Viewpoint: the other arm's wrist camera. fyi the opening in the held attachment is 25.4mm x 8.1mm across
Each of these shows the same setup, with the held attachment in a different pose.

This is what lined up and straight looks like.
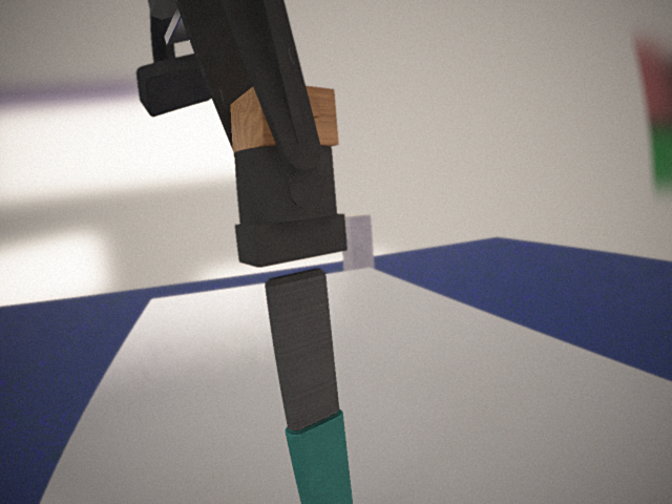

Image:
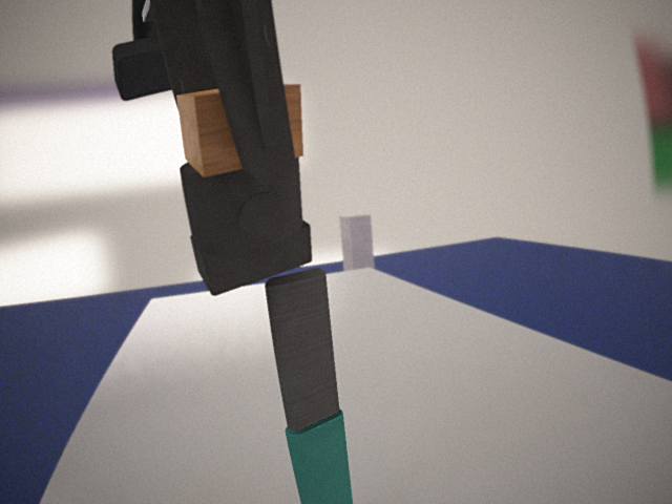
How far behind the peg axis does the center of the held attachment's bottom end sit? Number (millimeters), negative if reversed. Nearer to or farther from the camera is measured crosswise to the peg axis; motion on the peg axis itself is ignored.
-6.7
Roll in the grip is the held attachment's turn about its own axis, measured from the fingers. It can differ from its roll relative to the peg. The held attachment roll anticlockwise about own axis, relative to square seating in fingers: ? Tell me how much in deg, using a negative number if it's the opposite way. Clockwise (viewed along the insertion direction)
-4
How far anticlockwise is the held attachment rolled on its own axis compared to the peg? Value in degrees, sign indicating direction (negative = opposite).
-4
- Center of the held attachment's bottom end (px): (254, 266)

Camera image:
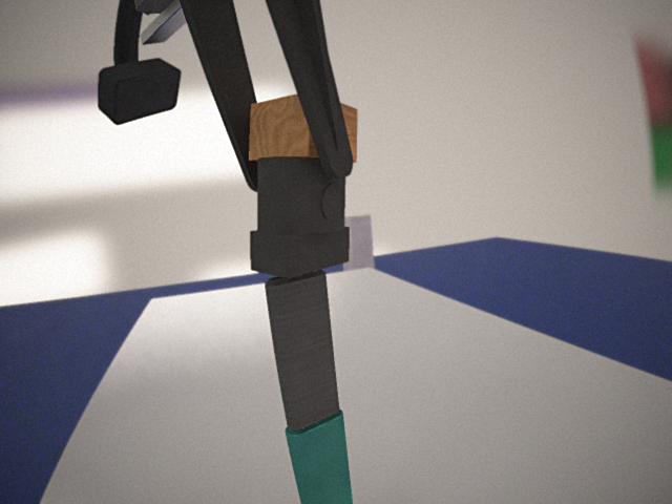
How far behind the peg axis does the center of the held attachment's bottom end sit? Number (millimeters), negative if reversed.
1.5
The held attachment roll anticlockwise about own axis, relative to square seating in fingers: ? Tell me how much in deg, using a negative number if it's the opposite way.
2
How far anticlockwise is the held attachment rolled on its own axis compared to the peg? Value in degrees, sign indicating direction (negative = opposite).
19
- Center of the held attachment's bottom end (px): (302, 265)

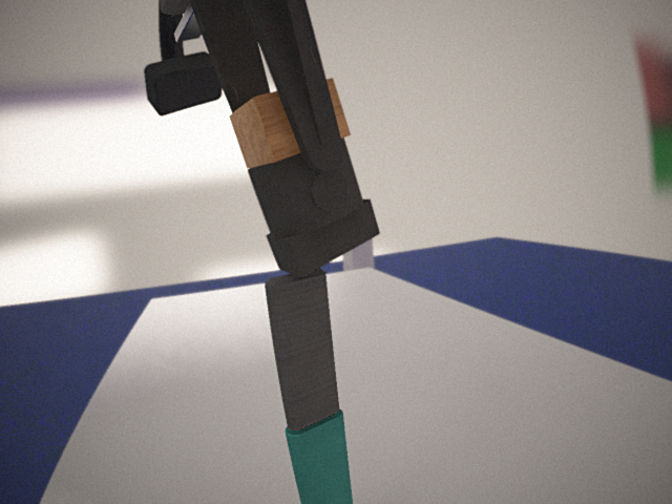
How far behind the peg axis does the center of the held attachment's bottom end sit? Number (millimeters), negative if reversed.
2.5
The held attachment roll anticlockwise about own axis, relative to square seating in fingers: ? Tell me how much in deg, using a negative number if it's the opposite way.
-4
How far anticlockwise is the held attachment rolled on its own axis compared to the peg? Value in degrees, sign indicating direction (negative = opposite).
-4
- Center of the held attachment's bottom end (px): (329, 251)

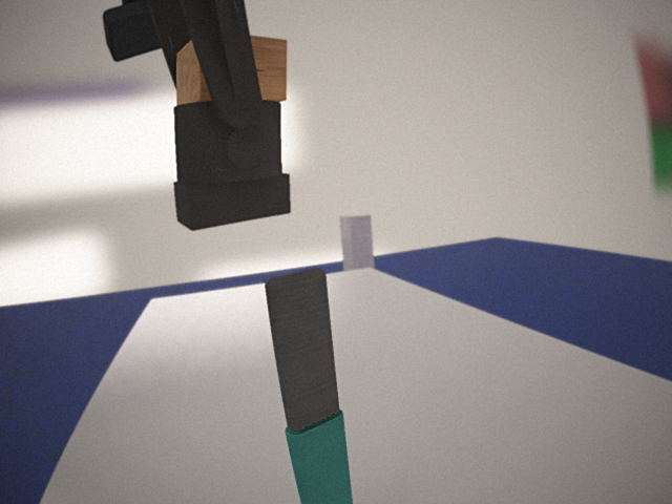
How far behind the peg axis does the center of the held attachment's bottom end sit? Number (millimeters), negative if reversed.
-3.6
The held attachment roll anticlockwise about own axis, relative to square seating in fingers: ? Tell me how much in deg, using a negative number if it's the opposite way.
3
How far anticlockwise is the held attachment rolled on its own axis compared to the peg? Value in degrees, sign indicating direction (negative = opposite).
3
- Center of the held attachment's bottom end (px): (233, 217)

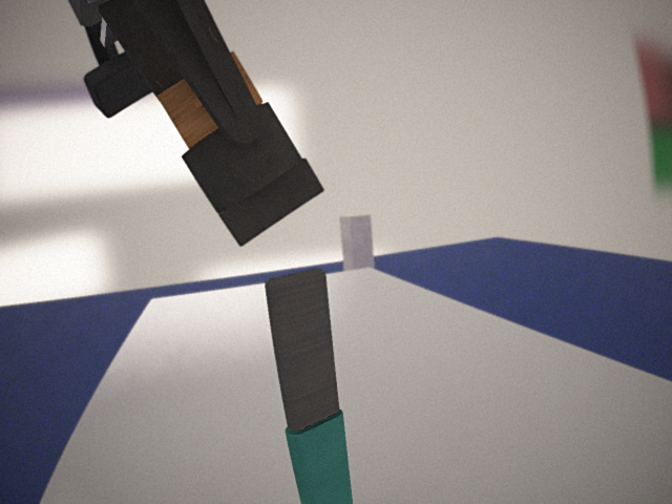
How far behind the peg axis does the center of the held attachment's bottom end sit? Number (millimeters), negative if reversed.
6.4
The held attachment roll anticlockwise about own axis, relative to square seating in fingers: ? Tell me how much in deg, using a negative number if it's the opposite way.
-18
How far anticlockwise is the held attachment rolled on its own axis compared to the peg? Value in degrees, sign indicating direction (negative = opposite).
-19
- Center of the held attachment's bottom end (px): (278, 215)
